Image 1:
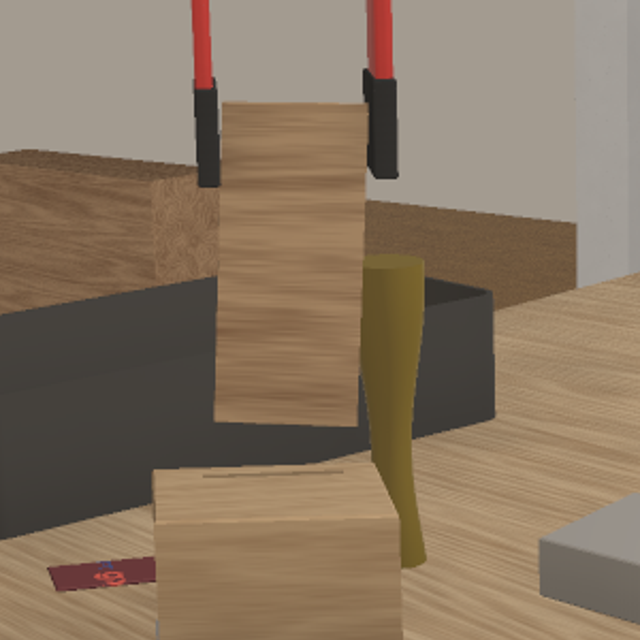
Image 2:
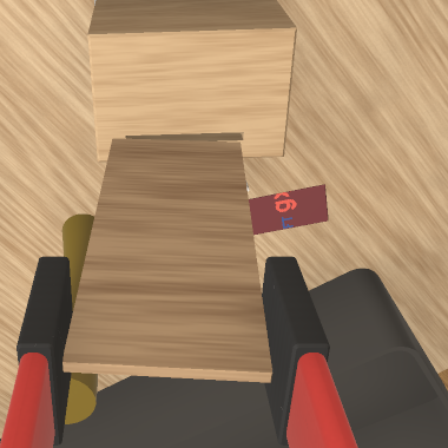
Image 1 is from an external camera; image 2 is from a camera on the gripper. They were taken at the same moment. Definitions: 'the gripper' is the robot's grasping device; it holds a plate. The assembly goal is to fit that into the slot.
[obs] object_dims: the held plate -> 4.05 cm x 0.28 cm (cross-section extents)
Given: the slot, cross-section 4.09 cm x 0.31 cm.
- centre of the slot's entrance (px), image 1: (272, 474)
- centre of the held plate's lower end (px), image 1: (284, 423)
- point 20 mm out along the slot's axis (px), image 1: (269, 409)
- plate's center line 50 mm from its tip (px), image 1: (290, 253)
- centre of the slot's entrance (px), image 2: (184, 138)
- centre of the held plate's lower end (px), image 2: (176, 143)
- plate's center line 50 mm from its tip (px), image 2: (171, 238)
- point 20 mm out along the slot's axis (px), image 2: (188, 165)
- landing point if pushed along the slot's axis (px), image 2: (173, 120)
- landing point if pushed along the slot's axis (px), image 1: (287, 481)
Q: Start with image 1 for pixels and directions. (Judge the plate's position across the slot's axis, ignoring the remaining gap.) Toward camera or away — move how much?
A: 6.4 mm away from the camera.
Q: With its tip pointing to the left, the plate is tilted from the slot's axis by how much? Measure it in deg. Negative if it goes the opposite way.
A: 4
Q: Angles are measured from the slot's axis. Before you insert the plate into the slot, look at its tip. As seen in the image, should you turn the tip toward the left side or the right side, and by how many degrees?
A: The right side, 4 degrees
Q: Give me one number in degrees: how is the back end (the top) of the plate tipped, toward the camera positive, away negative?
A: -2°
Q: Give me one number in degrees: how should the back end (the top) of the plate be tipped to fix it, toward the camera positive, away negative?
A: +2°
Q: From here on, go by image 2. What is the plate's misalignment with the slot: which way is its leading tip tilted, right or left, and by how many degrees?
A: Right, 4 degrees
